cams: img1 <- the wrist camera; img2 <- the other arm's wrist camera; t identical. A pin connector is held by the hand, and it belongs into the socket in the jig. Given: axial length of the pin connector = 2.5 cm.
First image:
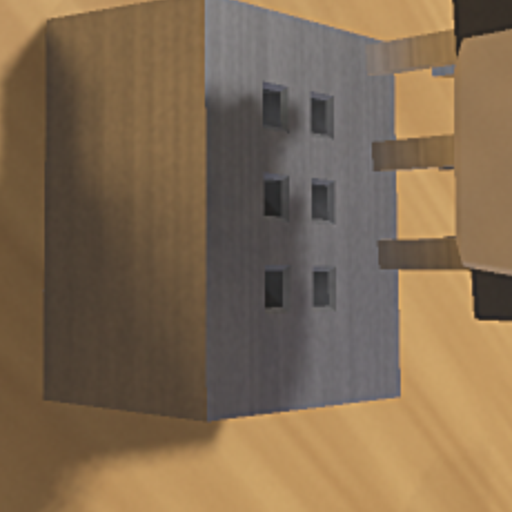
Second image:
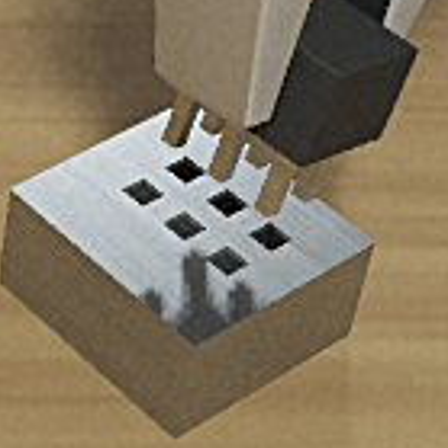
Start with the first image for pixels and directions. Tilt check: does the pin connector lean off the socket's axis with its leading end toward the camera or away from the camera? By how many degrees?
13.6° away
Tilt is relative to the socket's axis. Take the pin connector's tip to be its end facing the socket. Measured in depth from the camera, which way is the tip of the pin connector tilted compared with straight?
Away from the camera
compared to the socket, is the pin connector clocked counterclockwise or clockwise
counterclockwise
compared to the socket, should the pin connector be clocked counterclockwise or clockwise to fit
clockwise
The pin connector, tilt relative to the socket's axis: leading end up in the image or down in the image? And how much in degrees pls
1.3° down
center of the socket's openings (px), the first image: [300, 199]
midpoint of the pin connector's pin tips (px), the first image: [415, 156]
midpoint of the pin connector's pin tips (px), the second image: [237, 169]
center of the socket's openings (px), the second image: [206, 214]
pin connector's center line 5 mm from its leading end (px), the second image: [250, 137]
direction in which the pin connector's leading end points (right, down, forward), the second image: [-0.25, 0.83, 0.49]
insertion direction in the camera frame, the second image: [-0.07, 0.77, 0.63]
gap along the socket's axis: 10.6 mm
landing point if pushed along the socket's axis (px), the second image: [224, 228]
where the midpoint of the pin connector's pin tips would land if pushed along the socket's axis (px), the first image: [299, 162]
